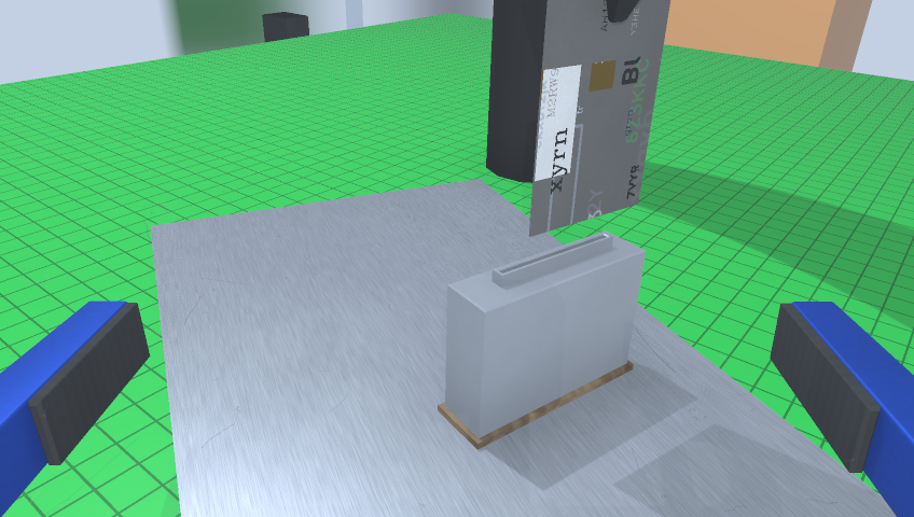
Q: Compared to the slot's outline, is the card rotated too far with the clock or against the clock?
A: with

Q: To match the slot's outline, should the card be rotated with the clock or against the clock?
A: against

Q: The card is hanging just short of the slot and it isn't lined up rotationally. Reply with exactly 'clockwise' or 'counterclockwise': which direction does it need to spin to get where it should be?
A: counterclockwise

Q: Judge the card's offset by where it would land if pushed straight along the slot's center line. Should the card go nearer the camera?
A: No

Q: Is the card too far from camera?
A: No

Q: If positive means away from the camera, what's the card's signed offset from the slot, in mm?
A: -6.8 mm

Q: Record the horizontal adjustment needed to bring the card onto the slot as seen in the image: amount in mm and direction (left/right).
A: 9.8 mm left

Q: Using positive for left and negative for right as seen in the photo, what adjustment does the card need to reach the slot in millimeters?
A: +9.8 mm
